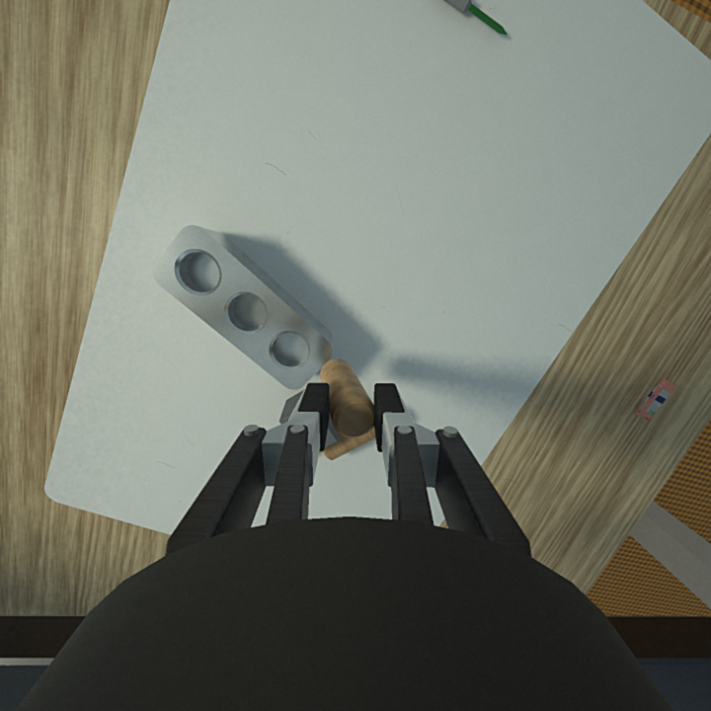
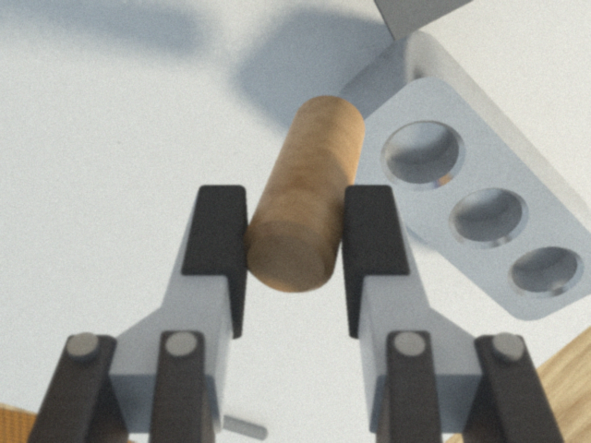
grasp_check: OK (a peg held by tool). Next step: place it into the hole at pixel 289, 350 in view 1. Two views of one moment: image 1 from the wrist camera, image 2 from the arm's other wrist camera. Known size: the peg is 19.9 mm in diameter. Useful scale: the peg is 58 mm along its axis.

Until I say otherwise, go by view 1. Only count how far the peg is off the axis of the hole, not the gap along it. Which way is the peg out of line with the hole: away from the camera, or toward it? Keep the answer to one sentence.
It is out of line away from the camera.
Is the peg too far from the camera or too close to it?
Too far from the camera, by 7 mm.
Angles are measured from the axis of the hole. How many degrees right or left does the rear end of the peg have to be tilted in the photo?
8° left.
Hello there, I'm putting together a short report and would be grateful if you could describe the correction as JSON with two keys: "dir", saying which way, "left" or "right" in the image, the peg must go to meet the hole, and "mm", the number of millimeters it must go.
{"dir": "left", "mm": 30}
